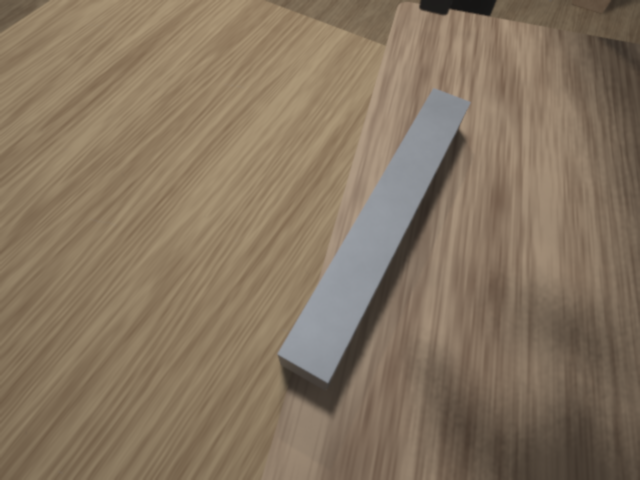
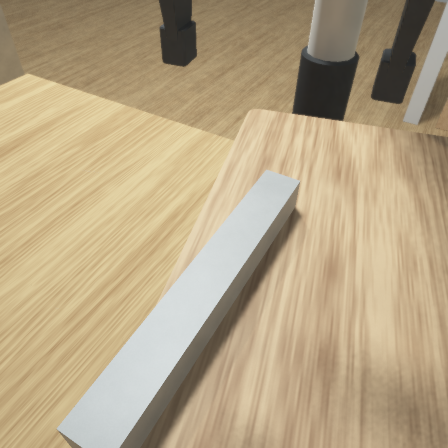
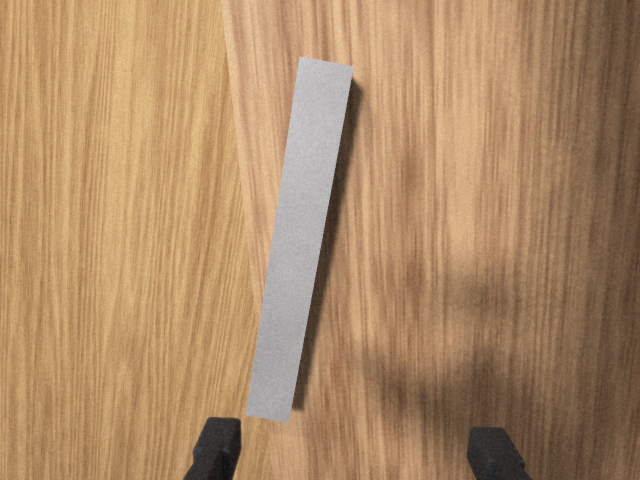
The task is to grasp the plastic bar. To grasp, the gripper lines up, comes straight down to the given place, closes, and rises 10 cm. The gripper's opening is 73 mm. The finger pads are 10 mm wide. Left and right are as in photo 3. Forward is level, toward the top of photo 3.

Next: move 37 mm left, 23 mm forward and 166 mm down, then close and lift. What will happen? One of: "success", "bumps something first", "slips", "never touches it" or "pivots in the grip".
success

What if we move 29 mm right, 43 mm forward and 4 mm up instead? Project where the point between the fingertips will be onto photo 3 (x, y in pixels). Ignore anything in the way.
(458, 321)

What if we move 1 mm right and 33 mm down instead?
(353, 380)

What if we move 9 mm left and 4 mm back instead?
(324, 448)

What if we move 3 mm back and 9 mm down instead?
(352, 426)
